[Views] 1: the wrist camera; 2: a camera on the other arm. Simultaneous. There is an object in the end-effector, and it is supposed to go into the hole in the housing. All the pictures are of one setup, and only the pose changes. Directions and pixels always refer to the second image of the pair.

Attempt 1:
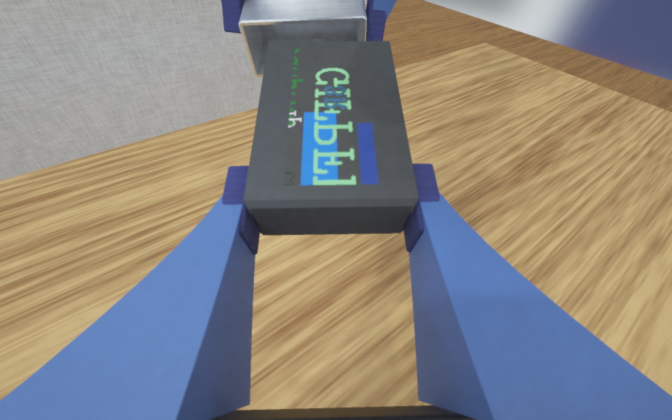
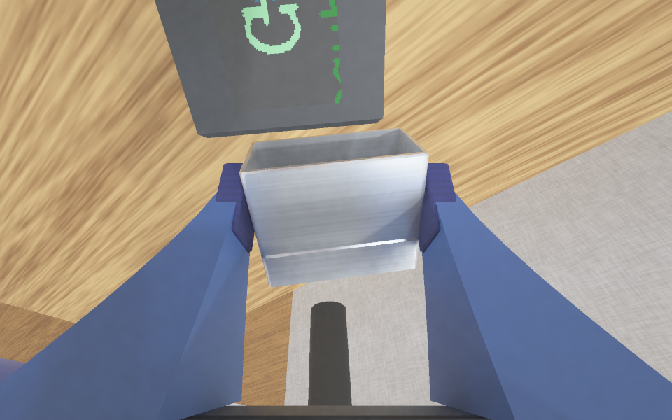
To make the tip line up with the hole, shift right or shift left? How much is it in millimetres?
8 mm right

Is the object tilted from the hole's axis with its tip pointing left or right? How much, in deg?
0°

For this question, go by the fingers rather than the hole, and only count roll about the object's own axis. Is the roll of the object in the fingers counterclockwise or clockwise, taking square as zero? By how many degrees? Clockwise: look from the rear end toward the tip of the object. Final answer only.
0°

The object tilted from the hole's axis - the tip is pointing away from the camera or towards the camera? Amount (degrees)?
0°

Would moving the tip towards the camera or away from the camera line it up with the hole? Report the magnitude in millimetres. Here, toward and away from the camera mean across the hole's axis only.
1 mm towards

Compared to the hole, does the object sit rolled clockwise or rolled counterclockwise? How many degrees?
2° clockwise
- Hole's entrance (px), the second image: (331, 146)
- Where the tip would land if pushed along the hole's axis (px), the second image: (297, 148)
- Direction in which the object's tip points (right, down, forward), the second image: [0.06, 0.84, 0.53]

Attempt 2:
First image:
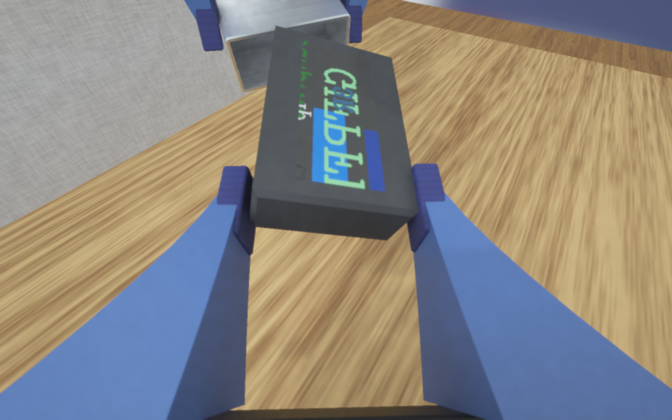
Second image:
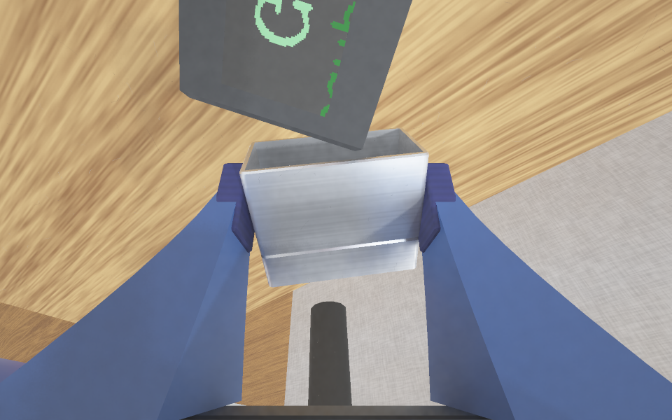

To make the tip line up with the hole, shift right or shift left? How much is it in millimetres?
10 mm right

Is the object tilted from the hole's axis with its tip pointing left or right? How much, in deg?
19° left

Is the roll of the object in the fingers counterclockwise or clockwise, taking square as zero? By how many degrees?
16° clockwise

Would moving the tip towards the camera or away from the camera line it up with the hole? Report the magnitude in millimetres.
0 mm

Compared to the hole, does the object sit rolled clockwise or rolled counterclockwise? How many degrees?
16° clockwise
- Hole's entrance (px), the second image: (331, 146)
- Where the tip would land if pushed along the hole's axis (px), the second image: (288, 151)
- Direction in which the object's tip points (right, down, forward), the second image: [-0.26, 0.82, 0.51]

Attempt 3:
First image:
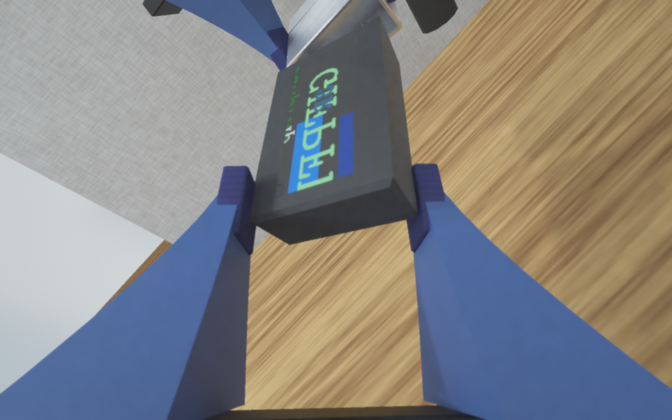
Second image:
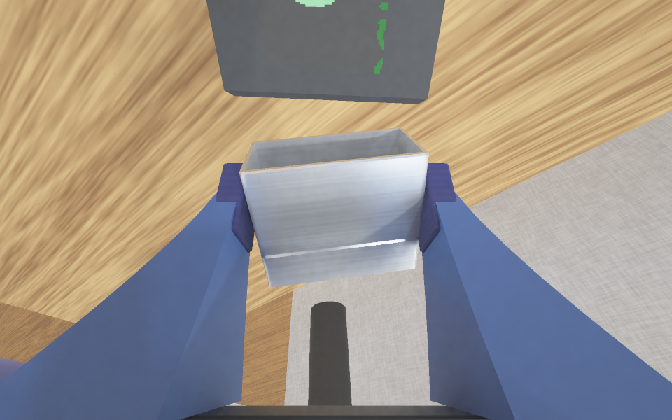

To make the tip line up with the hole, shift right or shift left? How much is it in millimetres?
0 mm

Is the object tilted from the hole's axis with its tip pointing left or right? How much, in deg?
4° left

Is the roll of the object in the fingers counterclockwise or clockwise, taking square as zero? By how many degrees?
30° counterclockwise

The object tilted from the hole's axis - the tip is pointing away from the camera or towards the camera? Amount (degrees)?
2° away

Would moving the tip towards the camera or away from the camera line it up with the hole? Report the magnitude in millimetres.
3 mm away

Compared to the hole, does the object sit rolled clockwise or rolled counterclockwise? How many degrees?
15° clockwise
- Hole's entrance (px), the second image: (331, 146)
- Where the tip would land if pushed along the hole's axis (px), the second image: (333, 150)
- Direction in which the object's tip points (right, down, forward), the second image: [-0.01, 0.82, 0.57]
